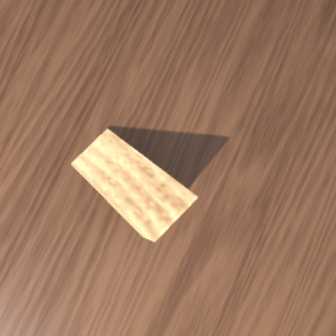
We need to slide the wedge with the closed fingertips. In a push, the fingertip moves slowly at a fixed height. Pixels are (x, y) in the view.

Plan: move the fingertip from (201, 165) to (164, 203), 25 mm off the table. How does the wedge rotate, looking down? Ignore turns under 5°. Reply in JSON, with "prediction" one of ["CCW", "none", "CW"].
{"prediction": "CW"}
